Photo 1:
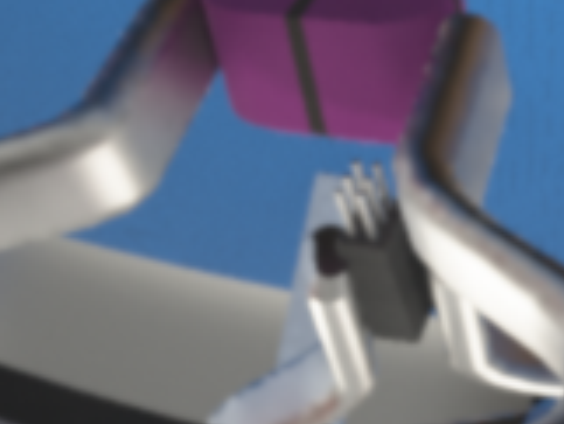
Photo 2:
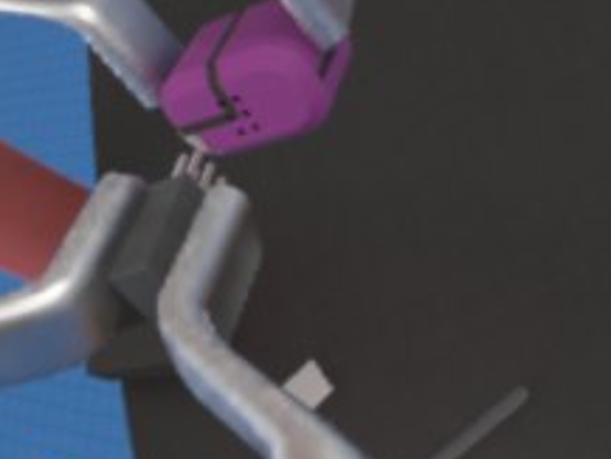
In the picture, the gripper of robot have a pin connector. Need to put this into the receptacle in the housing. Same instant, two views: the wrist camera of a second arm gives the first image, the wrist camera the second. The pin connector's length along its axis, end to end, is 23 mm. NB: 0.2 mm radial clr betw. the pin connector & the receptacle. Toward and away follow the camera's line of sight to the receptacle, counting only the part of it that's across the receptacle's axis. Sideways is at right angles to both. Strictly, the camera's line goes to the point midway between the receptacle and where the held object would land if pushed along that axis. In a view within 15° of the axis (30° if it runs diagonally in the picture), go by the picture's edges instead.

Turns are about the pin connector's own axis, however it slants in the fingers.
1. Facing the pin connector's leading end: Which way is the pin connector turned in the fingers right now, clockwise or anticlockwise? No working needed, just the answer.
clockwise

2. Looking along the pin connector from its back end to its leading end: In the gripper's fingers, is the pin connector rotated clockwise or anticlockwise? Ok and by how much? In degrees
anticlockwise, 26°

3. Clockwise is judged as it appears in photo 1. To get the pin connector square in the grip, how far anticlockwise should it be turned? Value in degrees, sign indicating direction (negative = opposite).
26
